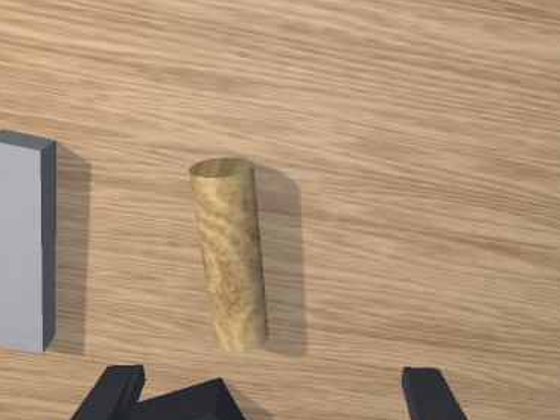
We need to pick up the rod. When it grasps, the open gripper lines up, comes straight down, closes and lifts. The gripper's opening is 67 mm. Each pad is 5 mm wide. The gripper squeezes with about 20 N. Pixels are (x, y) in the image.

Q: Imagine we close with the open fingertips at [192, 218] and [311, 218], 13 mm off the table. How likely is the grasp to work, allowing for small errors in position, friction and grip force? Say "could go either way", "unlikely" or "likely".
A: likely
